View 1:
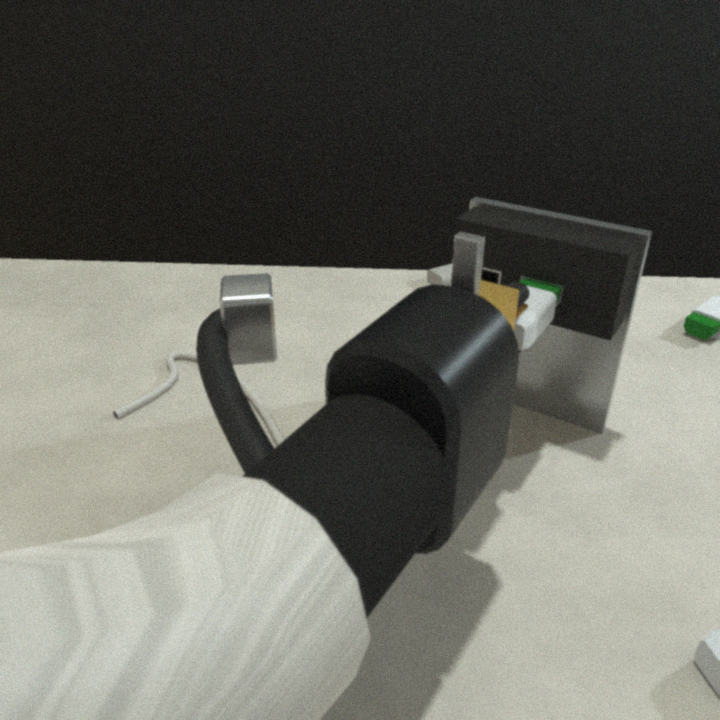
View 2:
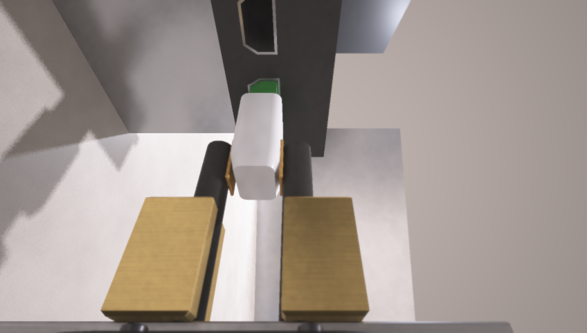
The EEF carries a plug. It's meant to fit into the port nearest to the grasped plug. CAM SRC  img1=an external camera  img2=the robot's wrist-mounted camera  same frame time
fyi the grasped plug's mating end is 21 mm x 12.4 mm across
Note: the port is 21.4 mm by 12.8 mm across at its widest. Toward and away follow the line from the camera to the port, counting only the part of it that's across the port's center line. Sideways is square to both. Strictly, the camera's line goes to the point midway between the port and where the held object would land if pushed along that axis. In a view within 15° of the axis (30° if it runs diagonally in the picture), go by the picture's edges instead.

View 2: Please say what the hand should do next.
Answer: It's lined up and straight, so slide it straight in.
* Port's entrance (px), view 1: (540, 293)
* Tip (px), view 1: (540, 293)
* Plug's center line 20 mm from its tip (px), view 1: (526, 308)
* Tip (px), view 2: (264, 100)
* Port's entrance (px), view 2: (265, 99)
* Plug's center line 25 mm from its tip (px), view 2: (261, 136)
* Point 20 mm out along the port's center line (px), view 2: (262, 127)
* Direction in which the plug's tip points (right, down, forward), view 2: [0.00, -0.76, 0.65]
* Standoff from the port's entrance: 0 mm
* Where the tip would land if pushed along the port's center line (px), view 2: (264, 99)
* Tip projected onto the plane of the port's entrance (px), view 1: (540, 293)
